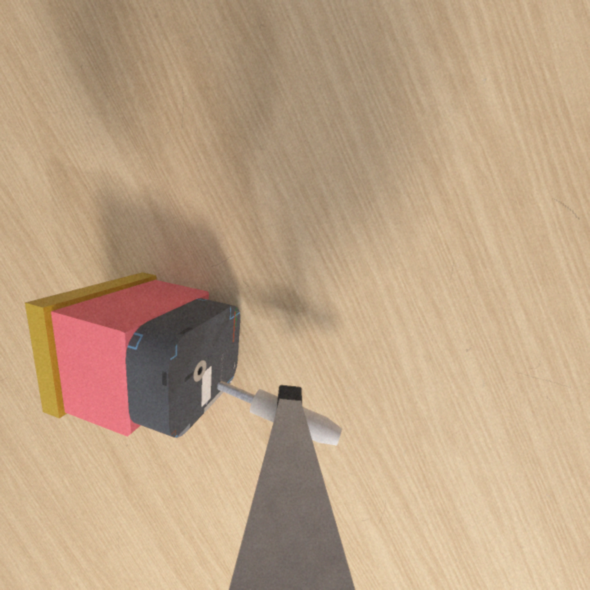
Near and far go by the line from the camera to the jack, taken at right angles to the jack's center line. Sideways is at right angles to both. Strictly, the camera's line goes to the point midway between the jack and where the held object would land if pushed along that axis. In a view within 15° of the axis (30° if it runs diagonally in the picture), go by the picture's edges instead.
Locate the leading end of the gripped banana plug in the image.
[218, 384]
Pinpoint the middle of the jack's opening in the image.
[200, 370]
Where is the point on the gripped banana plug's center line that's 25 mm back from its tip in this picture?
[270, 406]
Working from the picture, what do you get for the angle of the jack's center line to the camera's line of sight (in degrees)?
62.4 degrees
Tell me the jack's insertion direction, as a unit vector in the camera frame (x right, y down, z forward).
[-0.95, -0.20, 0.25]
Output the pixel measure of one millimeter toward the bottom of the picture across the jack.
2.3
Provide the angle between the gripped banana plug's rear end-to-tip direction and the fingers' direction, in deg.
72.2 degrees
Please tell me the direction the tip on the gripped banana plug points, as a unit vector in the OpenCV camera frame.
[-0.92, -0.31, 0.22]
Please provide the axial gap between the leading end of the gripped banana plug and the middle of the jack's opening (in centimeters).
1.13 cm
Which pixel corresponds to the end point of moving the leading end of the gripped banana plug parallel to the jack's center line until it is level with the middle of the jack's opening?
[196, 377]
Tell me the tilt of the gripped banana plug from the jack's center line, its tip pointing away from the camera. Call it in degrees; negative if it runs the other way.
-4.0
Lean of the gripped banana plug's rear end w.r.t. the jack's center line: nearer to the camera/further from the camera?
Further
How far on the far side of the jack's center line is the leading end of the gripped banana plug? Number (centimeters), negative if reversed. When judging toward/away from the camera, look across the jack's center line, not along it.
-0.07
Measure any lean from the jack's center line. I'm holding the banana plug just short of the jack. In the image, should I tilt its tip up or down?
Down
